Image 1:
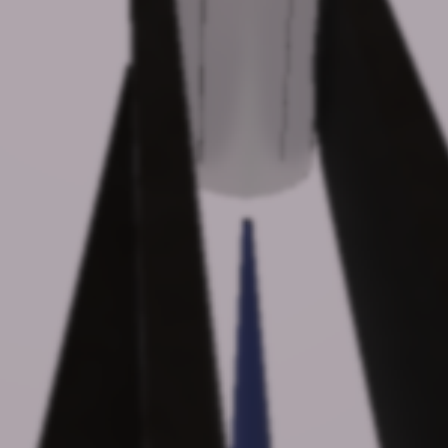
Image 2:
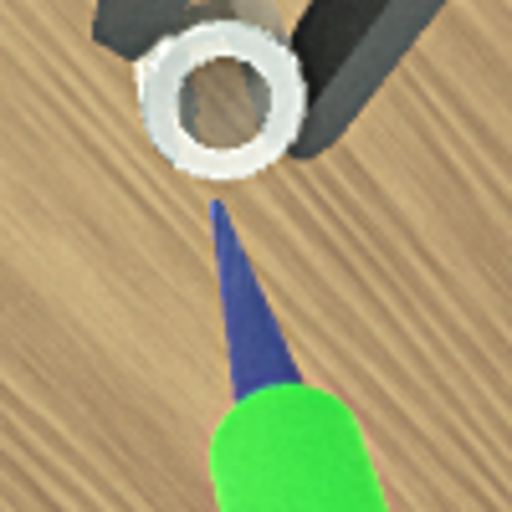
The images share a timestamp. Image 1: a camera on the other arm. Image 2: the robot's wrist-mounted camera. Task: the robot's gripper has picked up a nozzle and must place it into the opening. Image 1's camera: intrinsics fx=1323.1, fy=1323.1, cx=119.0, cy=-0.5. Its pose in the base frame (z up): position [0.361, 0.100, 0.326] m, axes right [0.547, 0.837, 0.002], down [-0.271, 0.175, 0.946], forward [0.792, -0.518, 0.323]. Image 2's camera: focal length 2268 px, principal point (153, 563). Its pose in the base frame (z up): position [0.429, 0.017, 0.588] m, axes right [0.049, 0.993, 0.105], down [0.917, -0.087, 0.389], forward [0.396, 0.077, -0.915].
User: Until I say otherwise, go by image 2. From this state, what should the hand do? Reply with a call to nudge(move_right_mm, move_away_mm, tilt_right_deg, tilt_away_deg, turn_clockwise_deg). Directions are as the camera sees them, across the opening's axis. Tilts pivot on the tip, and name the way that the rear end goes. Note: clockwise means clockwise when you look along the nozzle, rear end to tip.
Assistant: nudge(2.8, -5.0, -1, -3, 0)
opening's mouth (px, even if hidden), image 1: (240, 159)
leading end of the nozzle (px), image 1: (247, 221)
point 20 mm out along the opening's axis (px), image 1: (235, 314)
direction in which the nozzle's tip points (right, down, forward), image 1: [-0.06, -0.89, -0.45]
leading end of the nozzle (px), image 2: (216, 206)
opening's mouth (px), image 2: (224, 103)
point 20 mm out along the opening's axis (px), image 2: (243, 177)
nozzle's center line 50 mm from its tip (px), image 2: (296, 488)
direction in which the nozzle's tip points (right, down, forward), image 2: [-0.08, -0.52, 0.85]
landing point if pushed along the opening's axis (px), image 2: (206, 162)
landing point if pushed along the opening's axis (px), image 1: (250, 132)
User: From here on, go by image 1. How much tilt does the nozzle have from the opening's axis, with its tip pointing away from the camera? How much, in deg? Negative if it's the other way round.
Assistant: -1
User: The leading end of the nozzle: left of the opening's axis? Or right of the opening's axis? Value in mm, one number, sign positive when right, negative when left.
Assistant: 1
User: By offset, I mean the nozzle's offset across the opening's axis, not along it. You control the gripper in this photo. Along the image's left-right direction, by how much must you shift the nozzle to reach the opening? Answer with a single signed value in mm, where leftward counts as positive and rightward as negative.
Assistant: +1 mm
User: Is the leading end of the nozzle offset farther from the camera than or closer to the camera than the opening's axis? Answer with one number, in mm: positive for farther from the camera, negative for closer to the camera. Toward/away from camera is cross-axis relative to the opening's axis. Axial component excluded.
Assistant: 6
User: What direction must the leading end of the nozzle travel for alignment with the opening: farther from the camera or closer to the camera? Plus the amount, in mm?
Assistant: closer, 6 mm
